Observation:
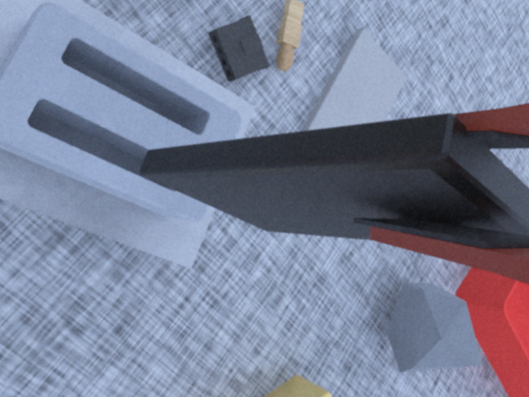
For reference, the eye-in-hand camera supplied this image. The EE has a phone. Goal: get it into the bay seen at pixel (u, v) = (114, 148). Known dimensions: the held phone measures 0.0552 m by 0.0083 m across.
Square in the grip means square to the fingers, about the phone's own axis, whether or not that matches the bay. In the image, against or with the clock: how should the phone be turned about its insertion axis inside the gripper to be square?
against the clock
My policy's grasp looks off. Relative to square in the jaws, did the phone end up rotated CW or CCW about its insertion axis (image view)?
CW
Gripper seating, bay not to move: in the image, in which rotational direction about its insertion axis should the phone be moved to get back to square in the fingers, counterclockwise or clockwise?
Counterclockwise
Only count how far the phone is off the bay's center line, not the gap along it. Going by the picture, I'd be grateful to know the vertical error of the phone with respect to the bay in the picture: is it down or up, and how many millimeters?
Down, 16 mm
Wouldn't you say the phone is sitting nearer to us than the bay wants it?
No
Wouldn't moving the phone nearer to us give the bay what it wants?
Yes
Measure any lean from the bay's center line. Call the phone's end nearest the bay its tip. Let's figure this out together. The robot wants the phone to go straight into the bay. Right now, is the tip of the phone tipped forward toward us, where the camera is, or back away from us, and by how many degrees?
Forward toward us, 8 degrees.
